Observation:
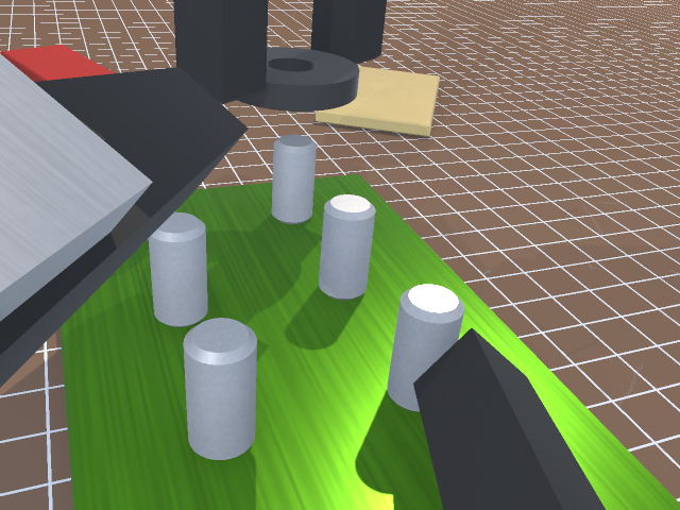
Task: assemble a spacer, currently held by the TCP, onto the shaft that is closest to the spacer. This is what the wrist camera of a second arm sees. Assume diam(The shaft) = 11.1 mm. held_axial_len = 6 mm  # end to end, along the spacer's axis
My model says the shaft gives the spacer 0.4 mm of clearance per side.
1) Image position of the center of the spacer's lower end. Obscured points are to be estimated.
(290, 89)
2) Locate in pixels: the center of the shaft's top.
(295, 140)
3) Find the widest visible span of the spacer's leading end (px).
135 px
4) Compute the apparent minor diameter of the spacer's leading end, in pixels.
41 px
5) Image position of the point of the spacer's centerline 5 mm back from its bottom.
(291, 69)
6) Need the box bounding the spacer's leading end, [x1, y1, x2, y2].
[222, 70, 357, 111]
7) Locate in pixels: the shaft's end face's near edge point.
(295, 146)
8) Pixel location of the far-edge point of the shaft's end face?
(295, 134)
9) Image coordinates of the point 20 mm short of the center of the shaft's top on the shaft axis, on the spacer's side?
(299, 62)
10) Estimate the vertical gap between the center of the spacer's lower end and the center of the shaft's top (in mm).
12.9 mm
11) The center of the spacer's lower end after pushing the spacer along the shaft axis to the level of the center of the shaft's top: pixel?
(288, 138)
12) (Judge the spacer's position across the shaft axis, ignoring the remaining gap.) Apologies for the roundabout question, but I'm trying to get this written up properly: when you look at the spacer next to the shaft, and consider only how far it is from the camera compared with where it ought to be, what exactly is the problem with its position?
It's too far from the camera
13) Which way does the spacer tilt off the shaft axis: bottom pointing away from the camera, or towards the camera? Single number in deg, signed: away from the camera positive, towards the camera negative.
0
